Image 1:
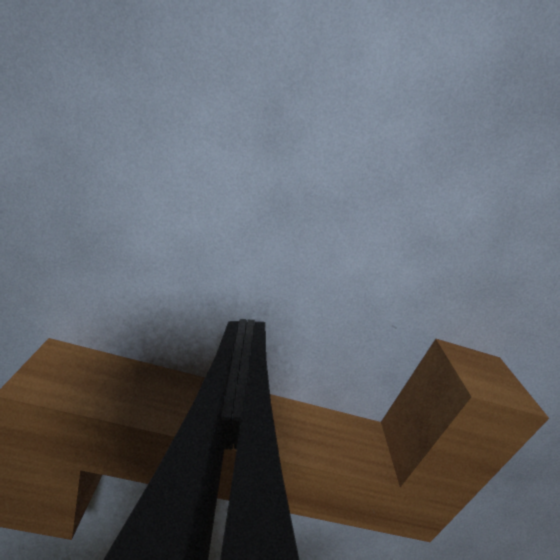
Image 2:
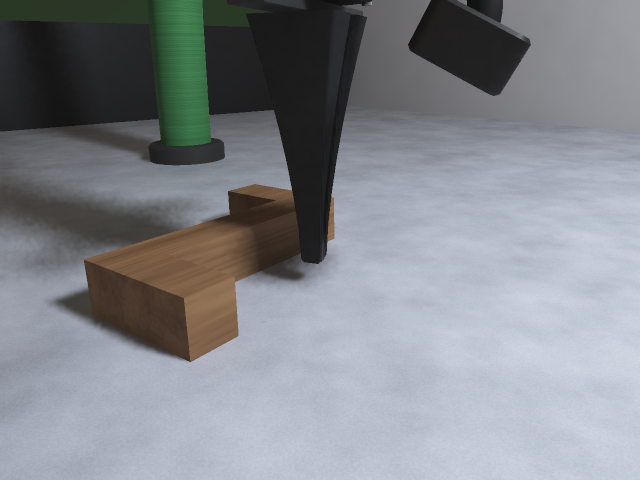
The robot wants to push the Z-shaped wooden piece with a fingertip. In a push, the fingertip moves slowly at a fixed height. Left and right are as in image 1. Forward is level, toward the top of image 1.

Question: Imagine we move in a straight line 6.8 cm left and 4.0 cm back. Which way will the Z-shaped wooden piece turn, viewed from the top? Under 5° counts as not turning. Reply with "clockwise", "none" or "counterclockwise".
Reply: counterclockwise

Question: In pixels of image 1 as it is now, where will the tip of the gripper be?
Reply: (68, 419)

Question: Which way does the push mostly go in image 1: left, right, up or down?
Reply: left

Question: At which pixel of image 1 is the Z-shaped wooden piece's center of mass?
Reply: (245, 443)

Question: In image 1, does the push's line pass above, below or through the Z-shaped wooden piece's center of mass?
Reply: Above it

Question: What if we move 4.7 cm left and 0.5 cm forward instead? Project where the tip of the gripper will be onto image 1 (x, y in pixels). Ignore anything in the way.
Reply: (95, 318)

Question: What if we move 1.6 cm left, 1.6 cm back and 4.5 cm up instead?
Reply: (164, 506)

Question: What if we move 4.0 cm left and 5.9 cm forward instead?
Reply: (70, 129)

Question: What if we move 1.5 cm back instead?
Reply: (249, 369)
